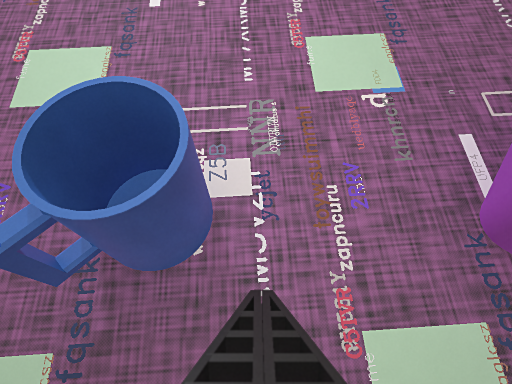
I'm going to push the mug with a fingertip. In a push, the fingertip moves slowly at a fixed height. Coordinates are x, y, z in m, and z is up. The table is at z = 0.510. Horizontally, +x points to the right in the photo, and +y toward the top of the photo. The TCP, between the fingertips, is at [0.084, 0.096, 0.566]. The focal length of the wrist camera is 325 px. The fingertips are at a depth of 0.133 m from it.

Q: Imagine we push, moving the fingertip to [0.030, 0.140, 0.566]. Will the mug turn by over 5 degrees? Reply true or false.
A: false

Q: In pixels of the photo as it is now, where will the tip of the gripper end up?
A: [146, 202]
